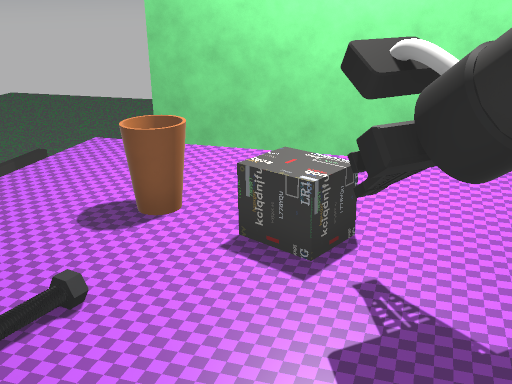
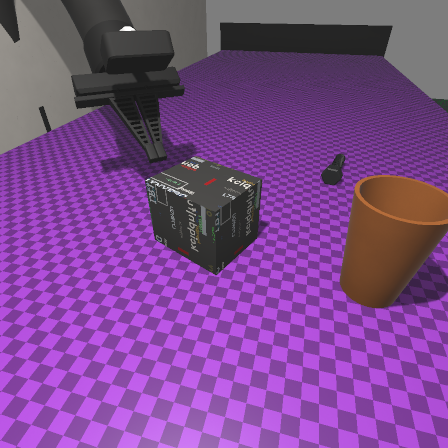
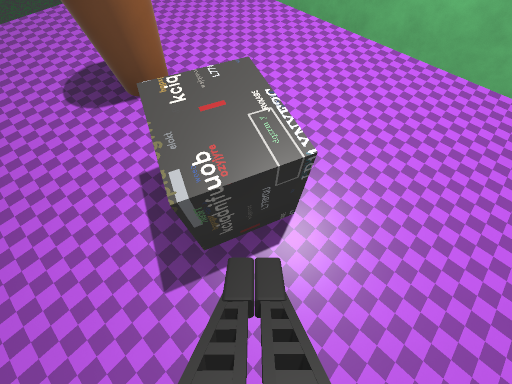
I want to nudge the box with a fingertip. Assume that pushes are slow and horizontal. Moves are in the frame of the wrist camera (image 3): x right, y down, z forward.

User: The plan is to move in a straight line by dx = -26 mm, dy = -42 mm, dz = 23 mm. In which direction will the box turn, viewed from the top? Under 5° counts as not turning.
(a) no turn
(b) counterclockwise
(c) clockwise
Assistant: c

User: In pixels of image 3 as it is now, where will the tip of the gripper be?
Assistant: [203, 166]
